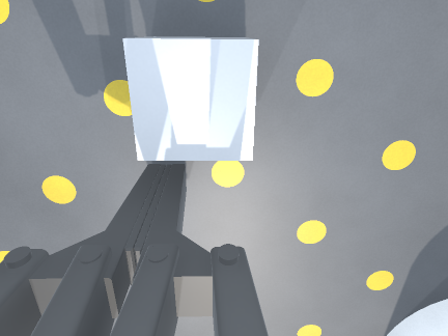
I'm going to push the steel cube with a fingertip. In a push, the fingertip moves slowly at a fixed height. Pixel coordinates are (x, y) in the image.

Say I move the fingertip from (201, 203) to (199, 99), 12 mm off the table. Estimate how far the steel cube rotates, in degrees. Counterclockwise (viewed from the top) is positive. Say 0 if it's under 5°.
0

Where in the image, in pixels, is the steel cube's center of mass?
(198, 91)

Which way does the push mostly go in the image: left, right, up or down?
up
